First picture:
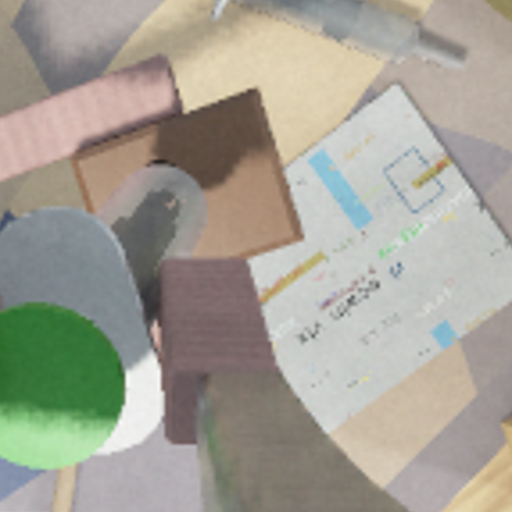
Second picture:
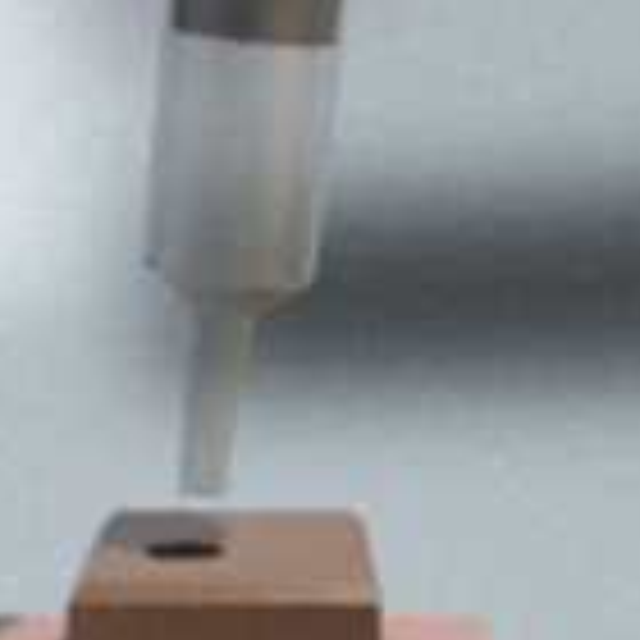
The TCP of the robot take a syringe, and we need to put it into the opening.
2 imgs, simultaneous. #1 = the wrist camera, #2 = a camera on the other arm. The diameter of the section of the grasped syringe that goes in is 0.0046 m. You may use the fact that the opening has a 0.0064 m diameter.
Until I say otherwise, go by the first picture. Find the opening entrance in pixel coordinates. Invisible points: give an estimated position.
(159, 182)
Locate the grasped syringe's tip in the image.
(178, 185)
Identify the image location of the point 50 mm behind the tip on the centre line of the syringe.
(109, 285)
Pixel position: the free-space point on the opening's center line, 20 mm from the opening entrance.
(146, 192)
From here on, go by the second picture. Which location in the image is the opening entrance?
(184, 551)
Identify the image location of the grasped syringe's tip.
(200, 491)
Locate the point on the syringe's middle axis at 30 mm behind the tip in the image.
(249, 65)
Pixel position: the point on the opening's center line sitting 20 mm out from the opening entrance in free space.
(183, 276)
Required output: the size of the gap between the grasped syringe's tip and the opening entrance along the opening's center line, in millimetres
4.1 mm
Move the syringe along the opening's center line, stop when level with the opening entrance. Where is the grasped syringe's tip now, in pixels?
(200, 543)
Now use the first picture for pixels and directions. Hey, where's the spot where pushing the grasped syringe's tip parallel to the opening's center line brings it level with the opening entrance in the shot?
(180, 183)
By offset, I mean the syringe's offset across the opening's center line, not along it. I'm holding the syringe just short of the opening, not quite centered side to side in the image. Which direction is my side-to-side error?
Rightward.
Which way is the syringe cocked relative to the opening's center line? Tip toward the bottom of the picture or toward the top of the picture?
Up
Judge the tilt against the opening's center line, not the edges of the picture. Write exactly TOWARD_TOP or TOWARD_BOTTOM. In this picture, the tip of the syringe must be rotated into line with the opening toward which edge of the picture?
TOWARD_BOTTOM
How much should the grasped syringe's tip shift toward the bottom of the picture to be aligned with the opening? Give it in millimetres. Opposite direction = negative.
-0.1
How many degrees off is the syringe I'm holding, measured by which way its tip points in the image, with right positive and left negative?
4°
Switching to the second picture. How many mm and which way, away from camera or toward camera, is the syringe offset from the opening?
2.7 mm away from the camera.
